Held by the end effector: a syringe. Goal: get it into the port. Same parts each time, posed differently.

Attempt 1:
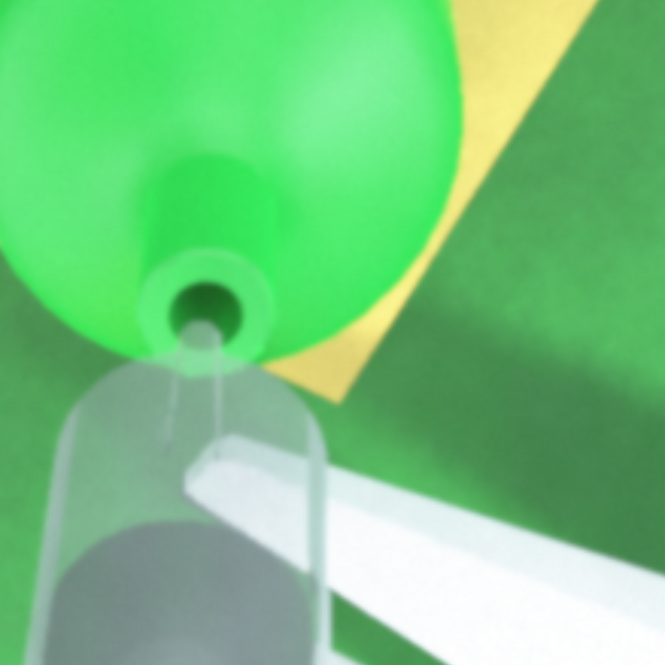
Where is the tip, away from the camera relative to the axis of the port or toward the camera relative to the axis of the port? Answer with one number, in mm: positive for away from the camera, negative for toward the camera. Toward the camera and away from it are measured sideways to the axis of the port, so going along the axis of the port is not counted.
-2.2
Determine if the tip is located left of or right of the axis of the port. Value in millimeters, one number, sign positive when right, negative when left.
-0.4
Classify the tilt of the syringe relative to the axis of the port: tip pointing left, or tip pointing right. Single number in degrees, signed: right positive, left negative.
1
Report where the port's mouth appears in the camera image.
(205, 316)
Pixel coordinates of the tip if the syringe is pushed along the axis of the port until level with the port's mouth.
(202, 293)

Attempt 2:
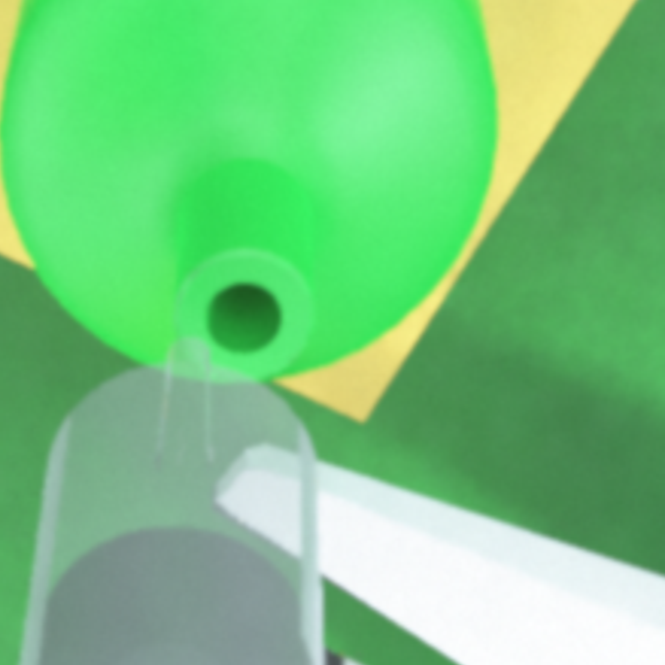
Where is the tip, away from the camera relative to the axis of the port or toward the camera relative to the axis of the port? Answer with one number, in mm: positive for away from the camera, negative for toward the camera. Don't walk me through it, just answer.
0.3
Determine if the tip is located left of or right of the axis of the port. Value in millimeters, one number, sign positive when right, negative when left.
-4.6
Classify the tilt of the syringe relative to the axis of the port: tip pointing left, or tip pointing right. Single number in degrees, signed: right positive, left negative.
0
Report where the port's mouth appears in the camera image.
(243, 318)
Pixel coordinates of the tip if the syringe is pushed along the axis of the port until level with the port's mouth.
(191, 321)

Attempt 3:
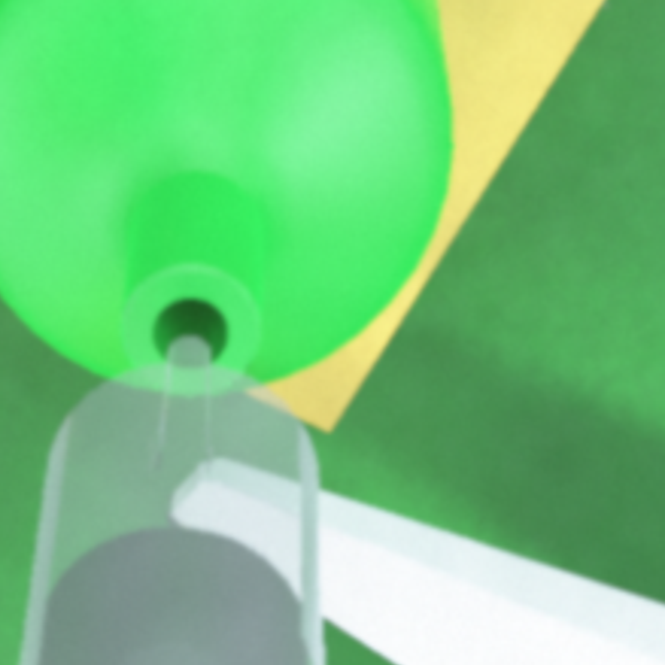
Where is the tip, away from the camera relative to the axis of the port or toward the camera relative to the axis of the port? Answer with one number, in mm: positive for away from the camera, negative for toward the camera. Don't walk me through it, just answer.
0.0
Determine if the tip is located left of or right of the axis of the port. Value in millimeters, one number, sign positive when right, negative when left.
0.0
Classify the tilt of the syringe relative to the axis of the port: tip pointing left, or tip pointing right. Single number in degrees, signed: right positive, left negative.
0
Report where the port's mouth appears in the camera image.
(190, 334)
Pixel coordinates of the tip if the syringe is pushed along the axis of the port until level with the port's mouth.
(190, 334)

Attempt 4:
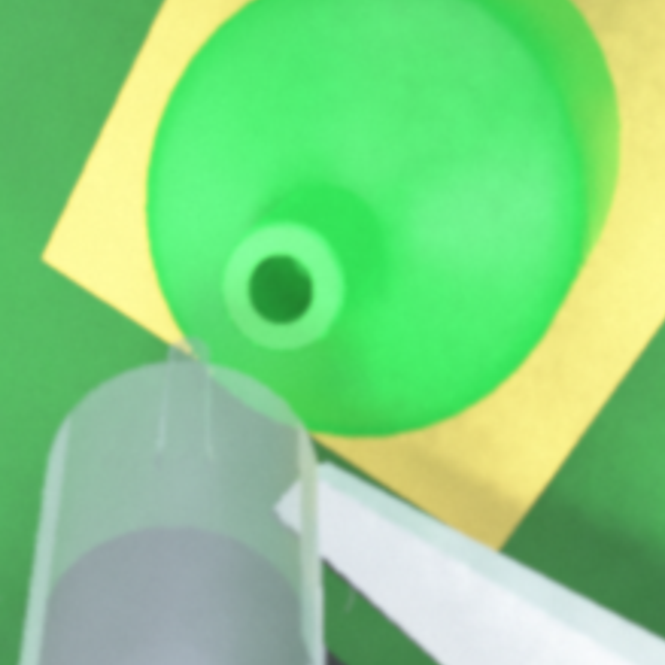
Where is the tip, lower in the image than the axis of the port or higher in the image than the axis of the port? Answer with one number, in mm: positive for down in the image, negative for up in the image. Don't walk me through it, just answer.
-1.1
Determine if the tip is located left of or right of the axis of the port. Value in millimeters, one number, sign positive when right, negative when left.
-0.9
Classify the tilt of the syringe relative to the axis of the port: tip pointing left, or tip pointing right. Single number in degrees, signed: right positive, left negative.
-15
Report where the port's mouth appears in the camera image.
(280, 289)
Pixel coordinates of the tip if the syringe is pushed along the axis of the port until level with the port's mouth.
(272, 277)

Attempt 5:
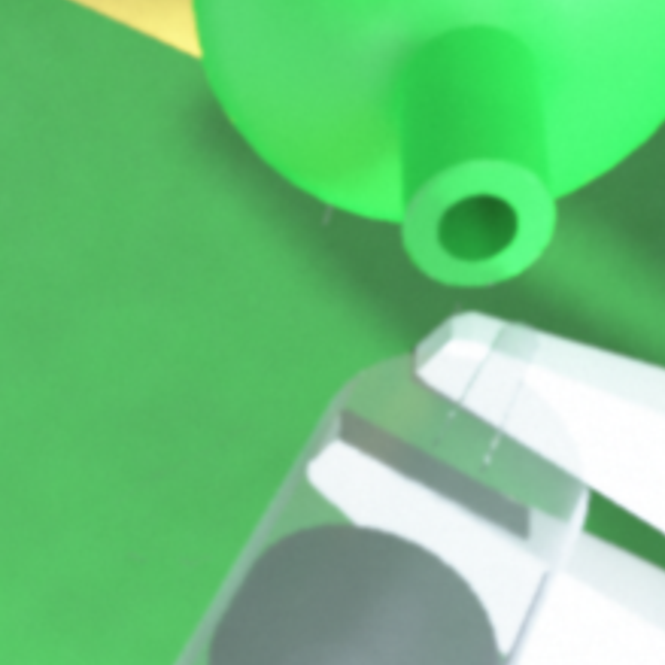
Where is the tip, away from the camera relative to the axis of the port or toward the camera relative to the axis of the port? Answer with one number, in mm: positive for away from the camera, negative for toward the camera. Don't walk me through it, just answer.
4.6
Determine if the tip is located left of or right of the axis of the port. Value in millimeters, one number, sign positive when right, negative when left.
2.5
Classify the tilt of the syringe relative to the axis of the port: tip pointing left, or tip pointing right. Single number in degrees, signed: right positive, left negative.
18
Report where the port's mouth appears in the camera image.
(478, 228)
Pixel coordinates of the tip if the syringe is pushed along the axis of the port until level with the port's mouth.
(512, 268)

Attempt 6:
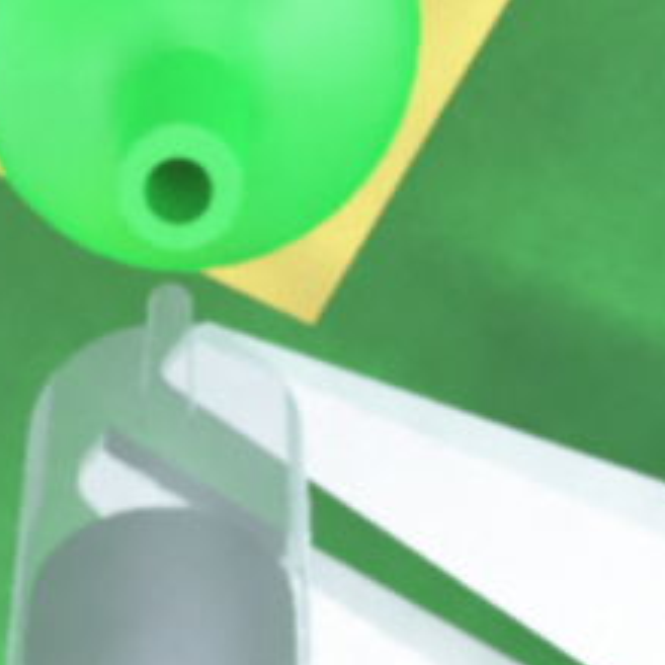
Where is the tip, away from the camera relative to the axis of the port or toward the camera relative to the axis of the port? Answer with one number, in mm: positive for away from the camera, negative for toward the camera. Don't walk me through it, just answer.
-4.2
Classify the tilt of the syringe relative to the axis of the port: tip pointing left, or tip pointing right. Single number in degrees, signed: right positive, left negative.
-1
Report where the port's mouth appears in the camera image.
(178, 191)
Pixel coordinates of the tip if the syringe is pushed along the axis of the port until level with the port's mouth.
(181, 147)
